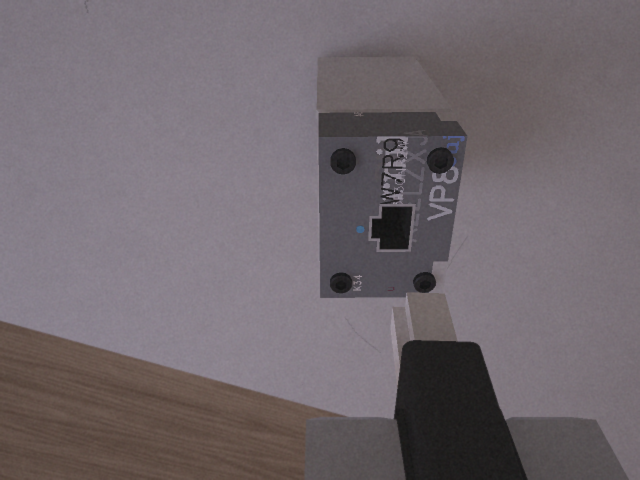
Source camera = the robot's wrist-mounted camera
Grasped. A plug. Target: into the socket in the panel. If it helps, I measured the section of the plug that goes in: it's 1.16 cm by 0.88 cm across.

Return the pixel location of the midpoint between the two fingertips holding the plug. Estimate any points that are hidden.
(440, 442)

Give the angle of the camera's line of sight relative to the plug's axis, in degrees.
41.7°

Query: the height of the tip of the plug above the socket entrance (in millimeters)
36.3 mm

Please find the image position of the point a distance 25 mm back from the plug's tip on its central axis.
(445, 437)

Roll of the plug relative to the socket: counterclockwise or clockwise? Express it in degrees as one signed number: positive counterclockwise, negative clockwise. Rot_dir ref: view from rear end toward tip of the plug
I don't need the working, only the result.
-0.5

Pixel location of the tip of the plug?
(421, 317)

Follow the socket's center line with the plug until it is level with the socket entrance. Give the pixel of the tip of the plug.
(396, 218)

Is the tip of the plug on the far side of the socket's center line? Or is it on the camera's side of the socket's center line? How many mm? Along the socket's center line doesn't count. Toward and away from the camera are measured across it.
camera's side, 2.9 mm

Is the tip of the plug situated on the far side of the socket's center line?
no

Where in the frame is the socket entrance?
(395, 228)
